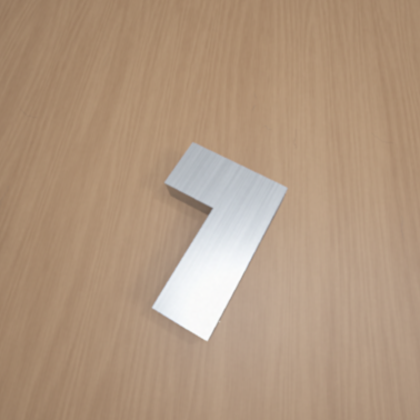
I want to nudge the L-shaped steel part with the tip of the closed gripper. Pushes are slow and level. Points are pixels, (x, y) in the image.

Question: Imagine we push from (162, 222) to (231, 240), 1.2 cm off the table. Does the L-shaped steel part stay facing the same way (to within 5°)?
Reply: No.
